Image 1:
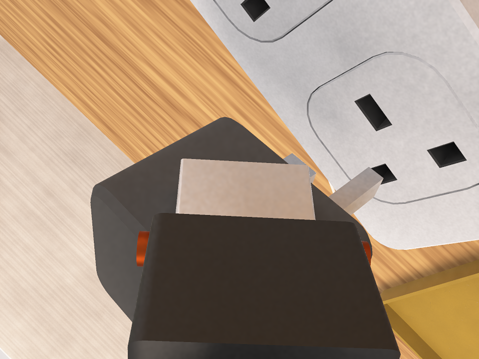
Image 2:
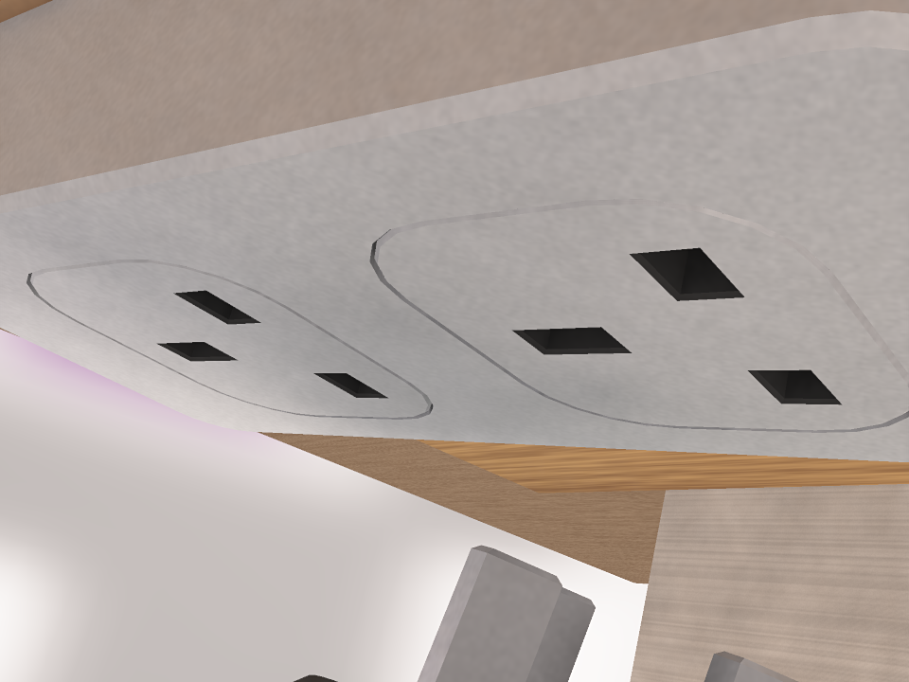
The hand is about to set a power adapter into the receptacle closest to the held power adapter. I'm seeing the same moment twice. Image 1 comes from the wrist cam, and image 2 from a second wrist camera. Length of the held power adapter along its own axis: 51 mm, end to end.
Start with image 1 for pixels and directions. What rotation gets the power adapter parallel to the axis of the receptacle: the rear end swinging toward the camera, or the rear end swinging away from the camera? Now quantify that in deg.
Away, 4°
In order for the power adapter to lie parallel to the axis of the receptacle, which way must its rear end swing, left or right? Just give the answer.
Right
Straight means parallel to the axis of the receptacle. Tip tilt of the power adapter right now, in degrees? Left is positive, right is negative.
-10°
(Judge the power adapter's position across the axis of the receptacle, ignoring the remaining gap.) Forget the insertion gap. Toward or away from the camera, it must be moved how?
Toward the camera
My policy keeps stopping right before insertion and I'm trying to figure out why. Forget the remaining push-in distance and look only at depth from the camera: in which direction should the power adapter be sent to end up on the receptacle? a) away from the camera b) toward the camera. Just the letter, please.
b
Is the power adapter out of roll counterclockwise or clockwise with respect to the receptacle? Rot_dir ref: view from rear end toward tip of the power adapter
Counterclockwise
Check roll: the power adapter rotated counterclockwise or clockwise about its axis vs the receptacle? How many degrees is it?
Counterclockwise, 33°
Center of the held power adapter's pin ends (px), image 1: (326, 186)
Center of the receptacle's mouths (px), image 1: (390, 136)
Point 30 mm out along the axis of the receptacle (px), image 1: (326, 212)
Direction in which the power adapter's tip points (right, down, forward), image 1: [0.72, -0.46, 0.53]
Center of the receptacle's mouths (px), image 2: (643, 339)
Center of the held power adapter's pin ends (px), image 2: (594, 599)
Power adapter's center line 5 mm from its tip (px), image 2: (573, 655)
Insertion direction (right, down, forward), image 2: [0.24, -0.91, 0.32]
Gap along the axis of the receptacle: 22.1 mm
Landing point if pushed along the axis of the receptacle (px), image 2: (642, 360)
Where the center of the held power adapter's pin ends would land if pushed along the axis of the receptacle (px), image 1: (372, 133)
